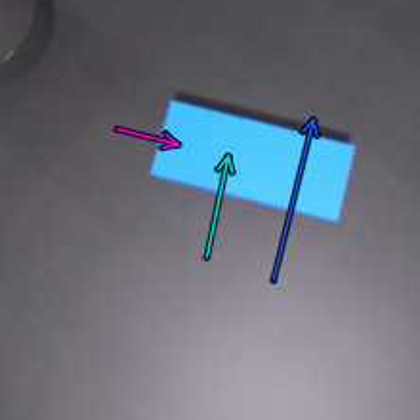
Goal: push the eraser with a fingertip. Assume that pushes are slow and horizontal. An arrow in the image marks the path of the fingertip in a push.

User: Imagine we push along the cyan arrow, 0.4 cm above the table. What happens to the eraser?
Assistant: It slides, and turns clockwise by about 25° (seen from above).
